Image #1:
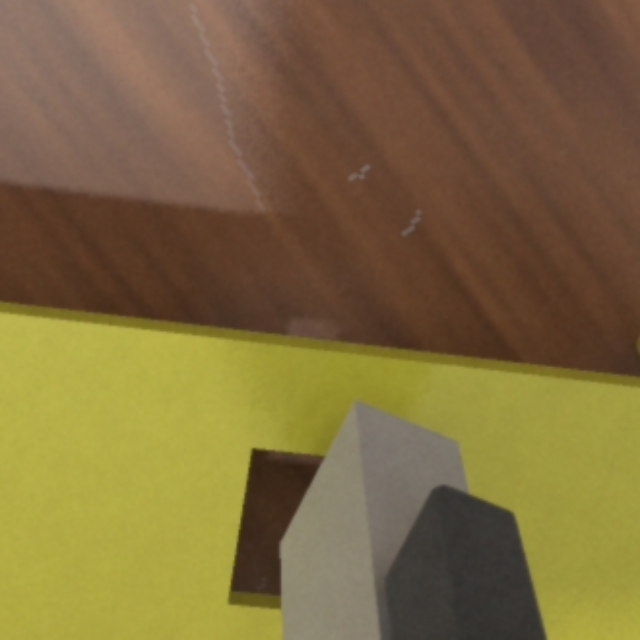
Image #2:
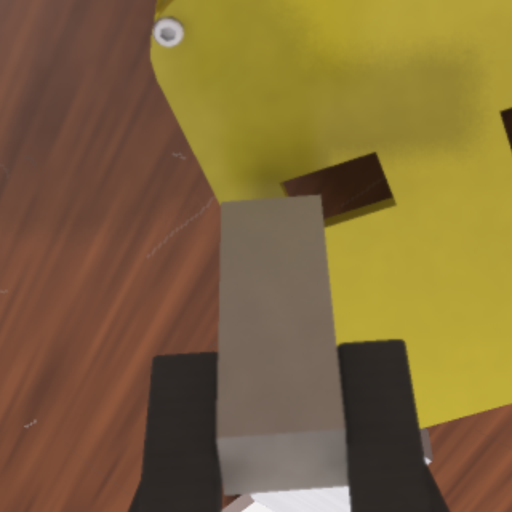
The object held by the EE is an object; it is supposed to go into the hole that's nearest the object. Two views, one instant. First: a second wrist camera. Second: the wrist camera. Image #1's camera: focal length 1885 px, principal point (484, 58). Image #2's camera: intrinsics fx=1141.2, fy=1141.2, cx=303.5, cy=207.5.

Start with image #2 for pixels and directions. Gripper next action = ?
Turn the object 16.8 degrees anticlockwise, as seen from its rear end. Move the object 11.7 mm to the right and 1.9 mm further from the camera. Then slide it straight in.

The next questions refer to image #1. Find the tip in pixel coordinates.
(369, 492)

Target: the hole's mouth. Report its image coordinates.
(299, 533)

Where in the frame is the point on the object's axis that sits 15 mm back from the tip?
(378, 574)

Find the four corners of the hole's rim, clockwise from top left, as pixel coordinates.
(251, 447), (371, 460), (344, 615), (227, 604)

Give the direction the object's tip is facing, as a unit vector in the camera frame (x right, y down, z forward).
[-0.11, -0.27, 0.96]

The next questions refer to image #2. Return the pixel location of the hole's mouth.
(338, 194)

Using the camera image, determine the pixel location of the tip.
(273, 224)

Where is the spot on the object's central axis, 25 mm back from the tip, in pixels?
(277, 321)

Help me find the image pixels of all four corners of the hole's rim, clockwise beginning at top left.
(279, 182), (375, 151), (396, 205), (303, 234)

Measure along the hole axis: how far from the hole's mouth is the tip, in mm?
10.2 mm

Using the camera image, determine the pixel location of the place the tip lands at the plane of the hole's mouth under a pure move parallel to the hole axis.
(272, 190)

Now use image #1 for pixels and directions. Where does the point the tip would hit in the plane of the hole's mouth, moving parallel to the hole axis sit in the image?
(364, 444)
